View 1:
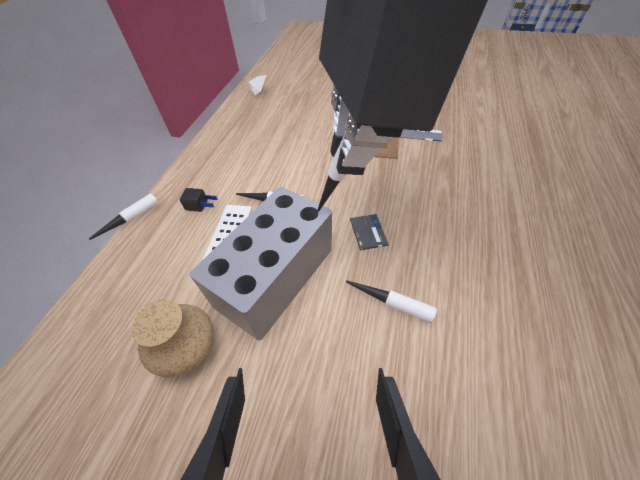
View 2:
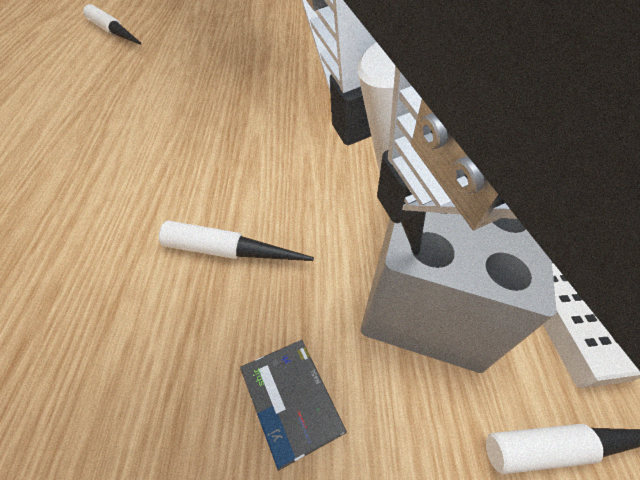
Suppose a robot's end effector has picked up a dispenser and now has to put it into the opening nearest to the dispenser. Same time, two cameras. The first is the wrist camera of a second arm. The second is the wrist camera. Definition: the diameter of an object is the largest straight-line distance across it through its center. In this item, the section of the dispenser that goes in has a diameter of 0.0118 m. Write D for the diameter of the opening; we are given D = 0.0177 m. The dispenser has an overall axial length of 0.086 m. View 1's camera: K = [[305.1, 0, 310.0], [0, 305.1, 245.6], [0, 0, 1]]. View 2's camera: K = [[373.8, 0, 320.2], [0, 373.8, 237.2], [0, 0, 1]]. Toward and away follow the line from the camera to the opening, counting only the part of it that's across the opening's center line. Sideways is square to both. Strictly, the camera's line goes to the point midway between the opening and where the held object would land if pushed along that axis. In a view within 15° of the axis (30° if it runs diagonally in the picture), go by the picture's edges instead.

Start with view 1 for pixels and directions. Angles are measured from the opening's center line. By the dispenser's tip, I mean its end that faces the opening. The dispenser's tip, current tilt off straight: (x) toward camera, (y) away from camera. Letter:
x
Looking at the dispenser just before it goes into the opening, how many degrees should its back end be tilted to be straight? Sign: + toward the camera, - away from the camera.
+2°
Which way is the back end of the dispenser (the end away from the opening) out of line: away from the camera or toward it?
Away from the camera
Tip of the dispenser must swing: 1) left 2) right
2
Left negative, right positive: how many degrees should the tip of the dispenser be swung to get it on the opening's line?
21°
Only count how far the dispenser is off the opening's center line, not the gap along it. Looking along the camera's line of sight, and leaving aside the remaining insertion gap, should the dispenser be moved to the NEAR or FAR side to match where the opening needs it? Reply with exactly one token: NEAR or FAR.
NEAR
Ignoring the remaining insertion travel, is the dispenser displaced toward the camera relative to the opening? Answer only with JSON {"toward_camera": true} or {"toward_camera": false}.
{"toward_camera": false}
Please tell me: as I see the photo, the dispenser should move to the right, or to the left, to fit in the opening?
To the left
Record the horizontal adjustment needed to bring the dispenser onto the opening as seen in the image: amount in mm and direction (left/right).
9 mm left
